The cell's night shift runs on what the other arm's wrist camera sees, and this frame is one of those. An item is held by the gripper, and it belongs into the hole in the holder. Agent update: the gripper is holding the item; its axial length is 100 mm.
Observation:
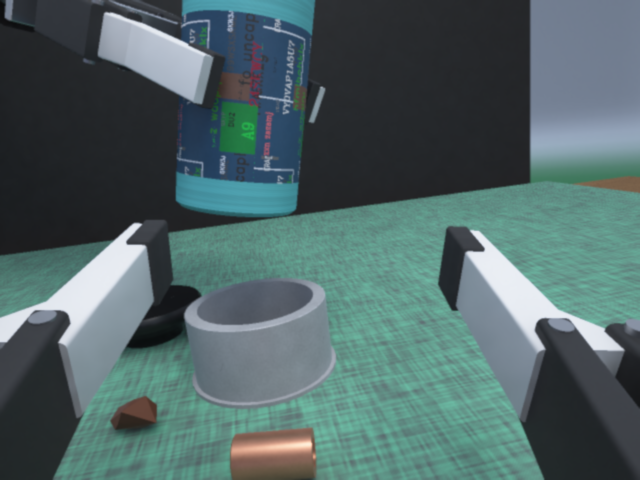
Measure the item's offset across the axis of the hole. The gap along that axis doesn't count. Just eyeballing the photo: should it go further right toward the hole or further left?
It should go further right.

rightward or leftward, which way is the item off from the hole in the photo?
leftward

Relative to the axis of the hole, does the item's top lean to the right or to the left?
Right

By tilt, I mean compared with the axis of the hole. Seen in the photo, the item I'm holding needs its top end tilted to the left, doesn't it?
Yes
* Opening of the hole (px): (255,300)
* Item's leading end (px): (237,206)
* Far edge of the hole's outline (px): (252,283)
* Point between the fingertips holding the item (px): (268,94)
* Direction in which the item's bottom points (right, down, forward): [-0.10, 0.97, 0.21]
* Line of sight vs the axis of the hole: 70 deg
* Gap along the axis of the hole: 49.3 mm
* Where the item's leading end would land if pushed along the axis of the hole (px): (251,302)
